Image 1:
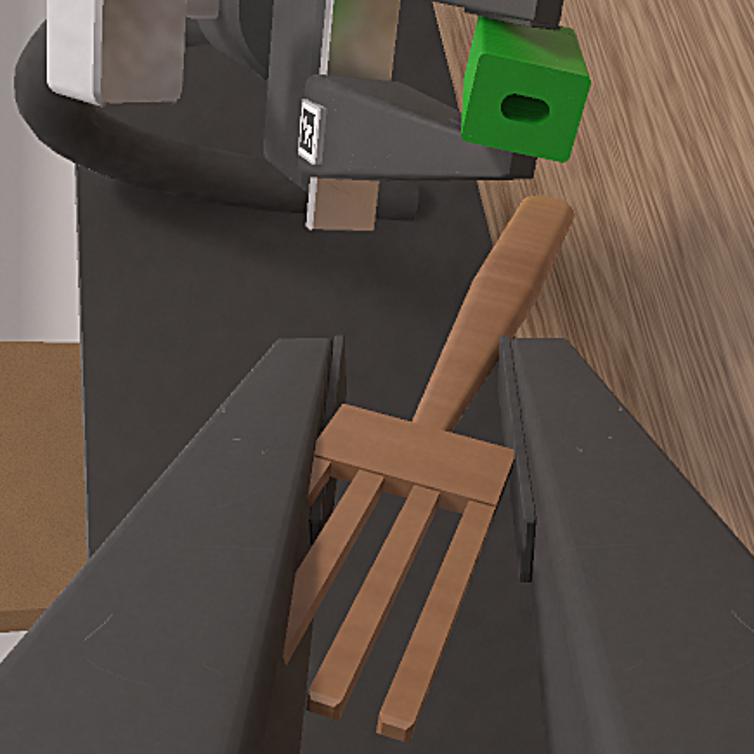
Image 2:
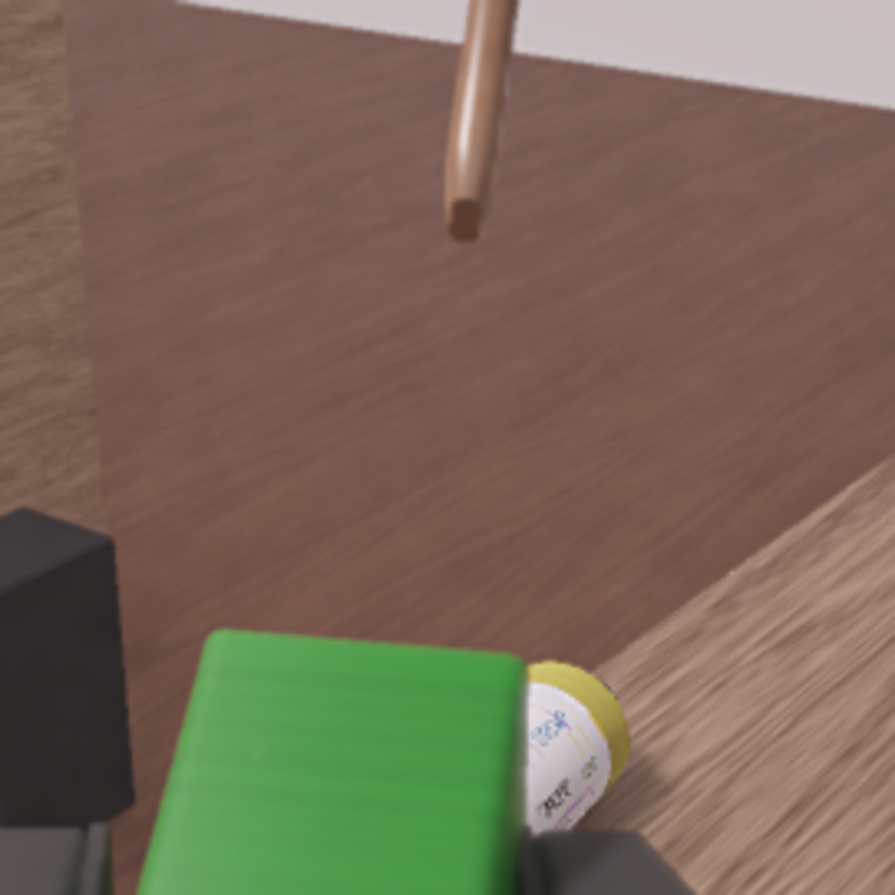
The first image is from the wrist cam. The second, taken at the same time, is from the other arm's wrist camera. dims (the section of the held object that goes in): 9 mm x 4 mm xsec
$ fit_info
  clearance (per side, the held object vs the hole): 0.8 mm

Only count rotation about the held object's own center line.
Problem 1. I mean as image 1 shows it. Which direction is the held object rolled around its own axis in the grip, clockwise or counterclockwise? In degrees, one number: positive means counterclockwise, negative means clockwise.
-8

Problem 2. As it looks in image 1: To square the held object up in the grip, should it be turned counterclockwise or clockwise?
counterclockwise

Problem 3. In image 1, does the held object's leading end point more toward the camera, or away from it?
away

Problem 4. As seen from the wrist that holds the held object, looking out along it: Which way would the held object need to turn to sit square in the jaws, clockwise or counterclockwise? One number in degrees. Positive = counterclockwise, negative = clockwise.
+8
